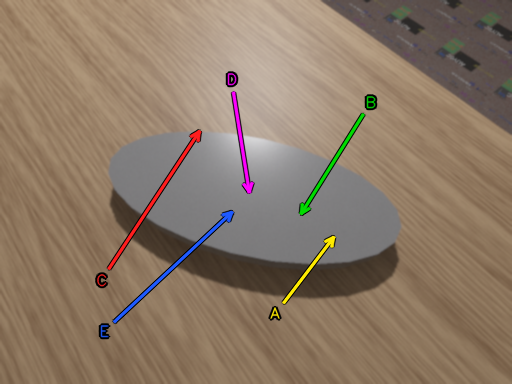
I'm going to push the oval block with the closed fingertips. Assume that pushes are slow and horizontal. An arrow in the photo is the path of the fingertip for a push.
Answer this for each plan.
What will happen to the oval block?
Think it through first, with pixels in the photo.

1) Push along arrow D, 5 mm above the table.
Center of mass: (249, 196)
Path: (233, 92) to (249, 191)
The line of the push goes through the center of mass.
That leaves almost no lever to turn it.
Answer: It slides along with almost no turn.
